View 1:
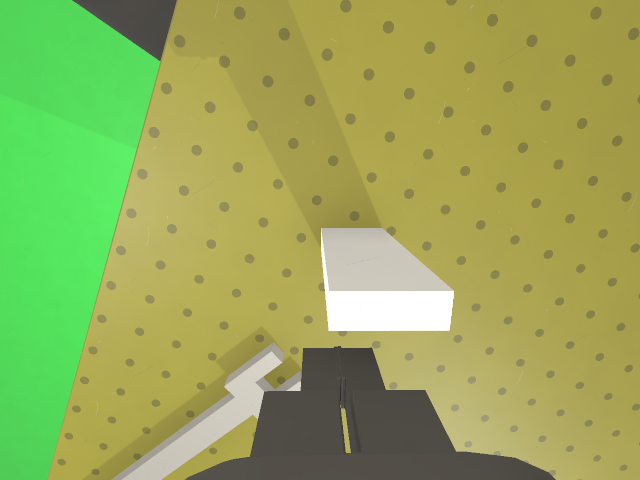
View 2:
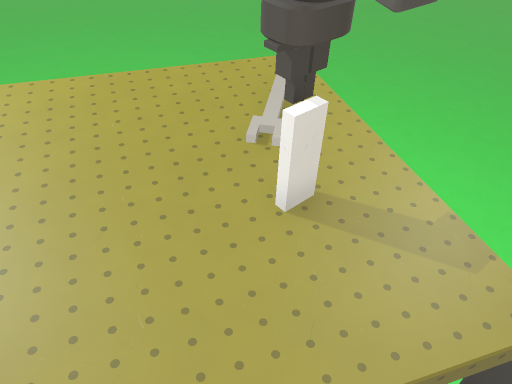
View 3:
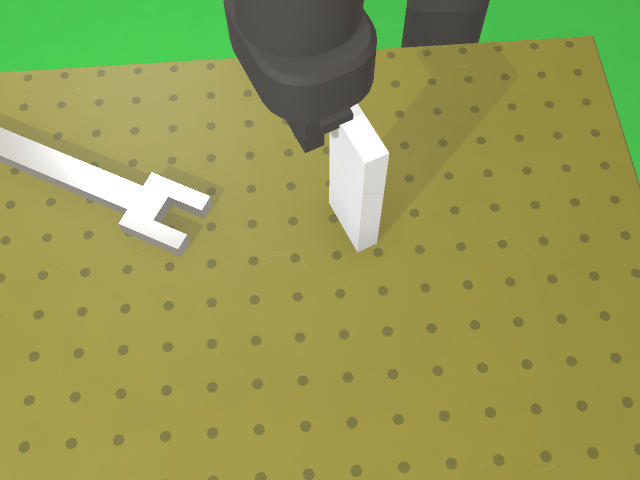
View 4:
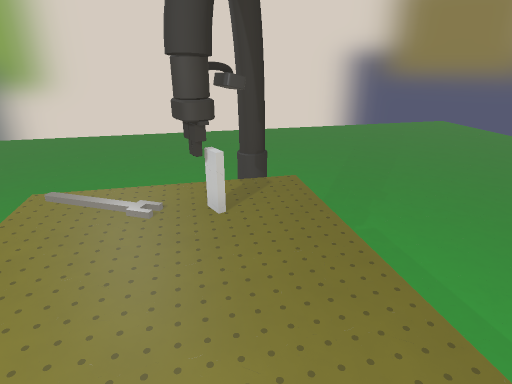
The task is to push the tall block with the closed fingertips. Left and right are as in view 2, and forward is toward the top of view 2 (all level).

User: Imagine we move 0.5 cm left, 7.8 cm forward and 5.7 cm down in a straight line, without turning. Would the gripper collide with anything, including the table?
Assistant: No.
